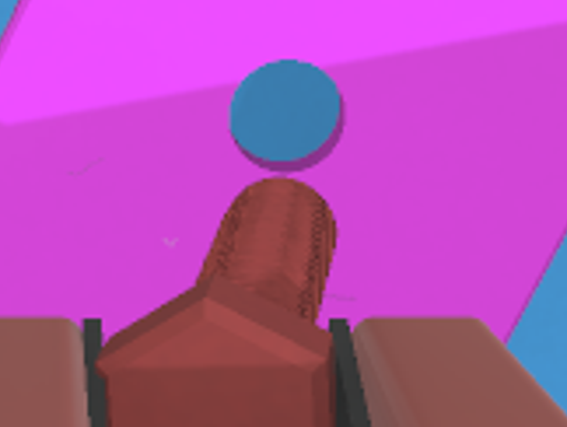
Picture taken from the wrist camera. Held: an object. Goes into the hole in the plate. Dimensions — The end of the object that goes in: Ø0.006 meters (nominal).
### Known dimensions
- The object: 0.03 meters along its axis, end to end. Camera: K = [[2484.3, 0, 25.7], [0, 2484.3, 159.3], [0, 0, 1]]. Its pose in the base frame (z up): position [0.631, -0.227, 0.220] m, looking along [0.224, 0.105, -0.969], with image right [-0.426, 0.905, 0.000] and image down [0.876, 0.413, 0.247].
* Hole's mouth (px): (286, 116)
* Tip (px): (280, 230)
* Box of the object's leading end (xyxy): [224, 176, 336, 283]
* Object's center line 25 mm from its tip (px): (226, 387)
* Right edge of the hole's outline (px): (345, 116)
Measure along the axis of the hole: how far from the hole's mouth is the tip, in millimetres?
Can't tell exactly from nearly end-on: probably 7 to 23 mm. A look from the side would help.
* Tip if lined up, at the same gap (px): (325, 203)
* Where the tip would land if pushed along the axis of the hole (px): (247, 139)
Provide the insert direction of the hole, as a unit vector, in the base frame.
[0.00, 0.00, -1.00]
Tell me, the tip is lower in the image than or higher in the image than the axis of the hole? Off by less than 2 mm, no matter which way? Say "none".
none
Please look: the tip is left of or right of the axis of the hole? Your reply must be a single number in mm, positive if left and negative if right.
2.3
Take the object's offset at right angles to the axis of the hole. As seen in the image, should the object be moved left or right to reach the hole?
Right
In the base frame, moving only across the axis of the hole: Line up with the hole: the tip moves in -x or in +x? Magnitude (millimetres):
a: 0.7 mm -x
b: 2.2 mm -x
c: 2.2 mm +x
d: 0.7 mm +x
b
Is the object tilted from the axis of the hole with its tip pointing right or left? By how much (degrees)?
Right, 11°
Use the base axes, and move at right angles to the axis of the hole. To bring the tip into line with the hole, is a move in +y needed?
Yes
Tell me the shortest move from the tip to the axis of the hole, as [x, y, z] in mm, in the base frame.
[-2.2, 1.5, 0.0]
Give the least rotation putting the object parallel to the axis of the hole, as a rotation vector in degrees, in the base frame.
[-10, -4, 0]
